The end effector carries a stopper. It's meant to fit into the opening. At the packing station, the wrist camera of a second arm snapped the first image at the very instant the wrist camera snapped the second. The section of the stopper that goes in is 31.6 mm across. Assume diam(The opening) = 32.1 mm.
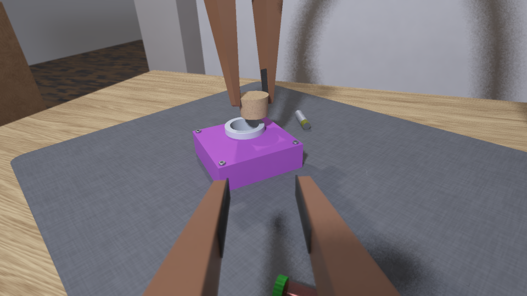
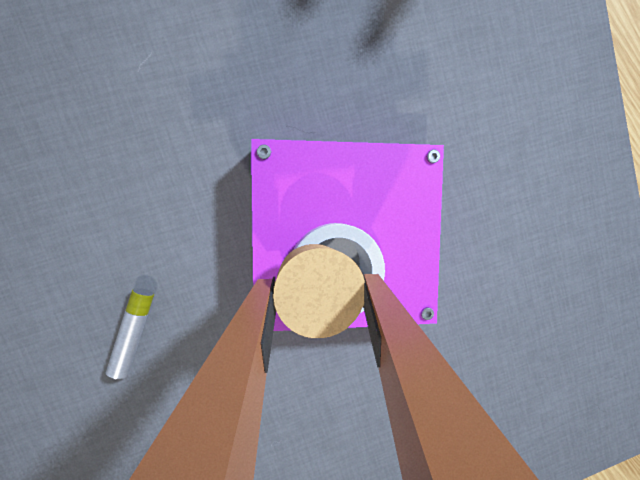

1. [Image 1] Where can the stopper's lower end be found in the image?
(254, 115)
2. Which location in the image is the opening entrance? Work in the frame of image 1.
(244, 124)
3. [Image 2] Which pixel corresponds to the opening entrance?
(338, 272)
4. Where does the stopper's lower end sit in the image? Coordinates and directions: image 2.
(312, 278)
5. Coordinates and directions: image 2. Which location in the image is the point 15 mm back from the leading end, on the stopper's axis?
(317, 288)
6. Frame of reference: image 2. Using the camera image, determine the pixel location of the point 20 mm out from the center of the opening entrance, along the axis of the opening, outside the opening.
(348, 282)
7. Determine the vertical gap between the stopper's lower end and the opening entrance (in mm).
8.3
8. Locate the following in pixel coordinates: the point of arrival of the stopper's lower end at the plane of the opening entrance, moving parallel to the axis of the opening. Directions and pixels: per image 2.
(310, 274)
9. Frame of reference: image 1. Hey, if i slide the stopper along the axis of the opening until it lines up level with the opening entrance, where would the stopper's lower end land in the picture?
(254, 121)
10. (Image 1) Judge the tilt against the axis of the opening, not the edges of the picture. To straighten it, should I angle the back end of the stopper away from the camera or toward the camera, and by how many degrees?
Toward the camera, 2.6 degrees
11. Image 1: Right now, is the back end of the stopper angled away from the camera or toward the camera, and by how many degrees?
Away from the camera, 2.6 degrees
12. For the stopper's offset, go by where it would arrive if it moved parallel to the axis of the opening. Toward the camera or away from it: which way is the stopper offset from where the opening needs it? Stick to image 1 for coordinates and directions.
Away
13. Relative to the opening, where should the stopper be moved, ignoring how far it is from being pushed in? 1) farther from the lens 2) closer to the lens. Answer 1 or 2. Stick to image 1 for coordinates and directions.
2
